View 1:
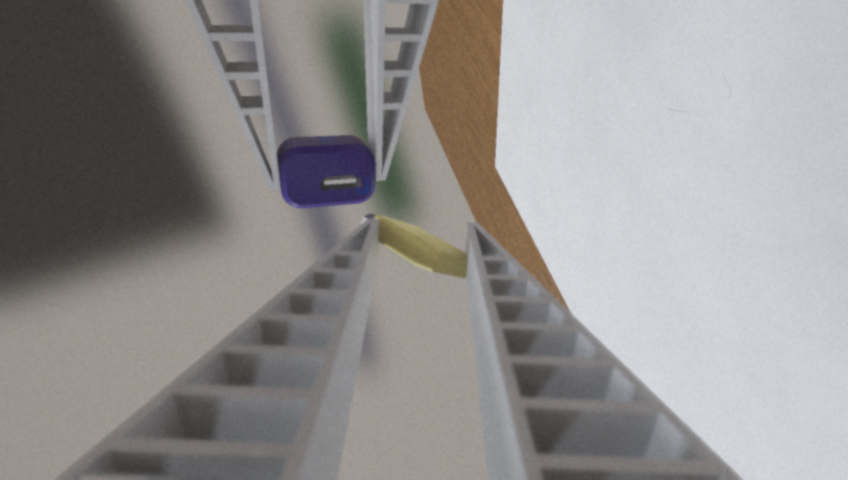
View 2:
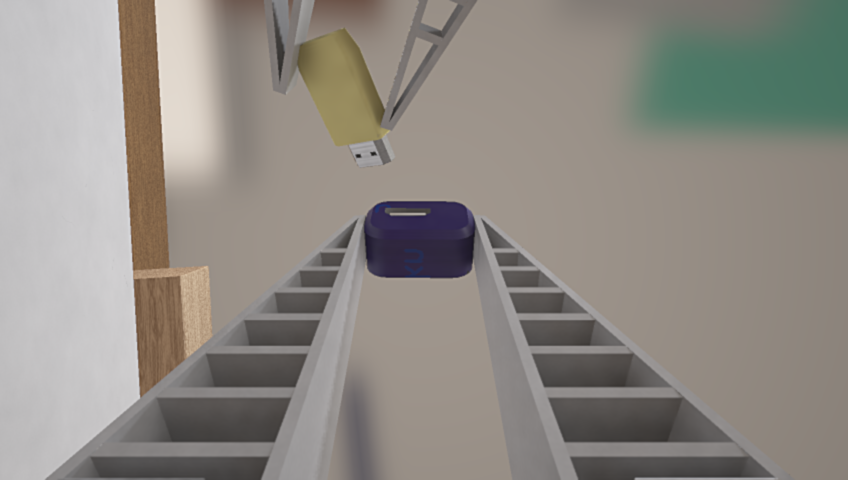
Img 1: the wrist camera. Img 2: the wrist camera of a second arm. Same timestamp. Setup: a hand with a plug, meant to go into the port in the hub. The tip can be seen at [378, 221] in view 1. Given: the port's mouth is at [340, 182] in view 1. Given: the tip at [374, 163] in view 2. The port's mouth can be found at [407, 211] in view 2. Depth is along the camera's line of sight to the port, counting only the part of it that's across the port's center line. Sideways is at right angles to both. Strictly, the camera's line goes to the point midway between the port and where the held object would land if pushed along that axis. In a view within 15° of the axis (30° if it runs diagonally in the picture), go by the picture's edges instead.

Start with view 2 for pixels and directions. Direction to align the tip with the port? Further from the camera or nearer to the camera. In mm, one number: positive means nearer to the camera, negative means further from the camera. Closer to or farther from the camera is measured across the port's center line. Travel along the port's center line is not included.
12.6
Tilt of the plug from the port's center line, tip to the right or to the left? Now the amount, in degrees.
Right, 20 degrees
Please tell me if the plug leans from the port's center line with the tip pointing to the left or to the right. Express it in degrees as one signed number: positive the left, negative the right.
-20
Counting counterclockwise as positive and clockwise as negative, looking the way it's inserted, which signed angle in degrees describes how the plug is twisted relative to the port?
-27°
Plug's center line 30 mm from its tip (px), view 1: [432, 253]
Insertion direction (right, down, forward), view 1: [-0.31, -0.42, 0.85]
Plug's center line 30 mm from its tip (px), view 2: [334, 71]
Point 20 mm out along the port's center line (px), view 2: [406, 150]
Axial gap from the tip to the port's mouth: 11.3 mm
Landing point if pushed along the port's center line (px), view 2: [376, 195]
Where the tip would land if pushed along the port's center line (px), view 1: [371, 210]
